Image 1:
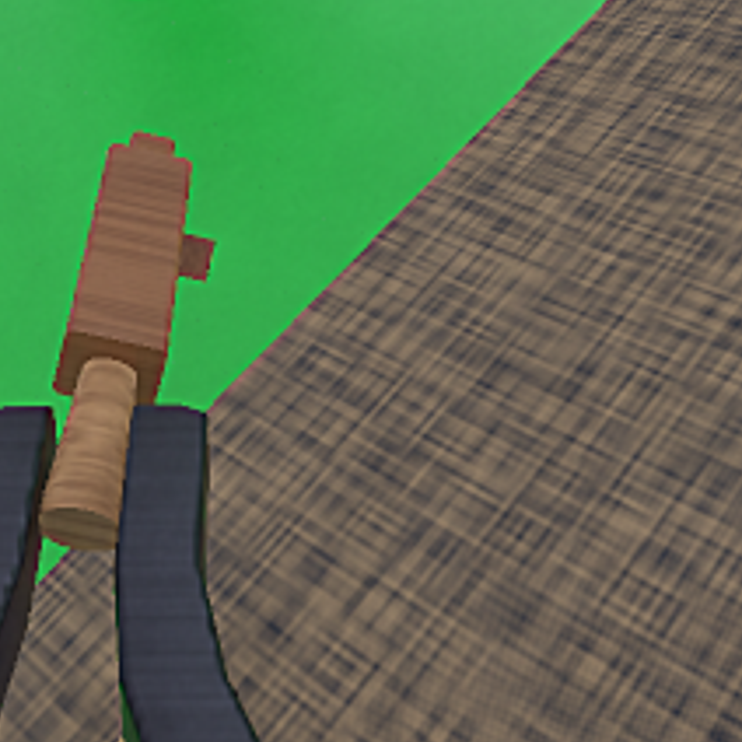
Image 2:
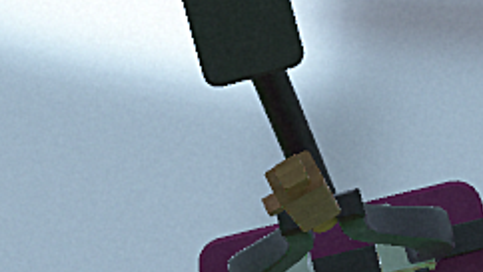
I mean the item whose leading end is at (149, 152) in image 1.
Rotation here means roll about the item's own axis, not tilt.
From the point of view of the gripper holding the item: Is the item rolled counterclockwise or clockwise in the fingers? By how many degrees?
Clockwise, 15°
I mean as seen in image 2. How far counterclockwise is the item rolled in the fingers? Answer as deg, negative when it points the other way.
15
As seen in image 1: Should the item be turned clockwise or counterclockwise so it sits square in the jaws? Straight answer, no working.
Counterclockwise
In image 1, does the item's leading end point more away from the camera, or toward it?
Away
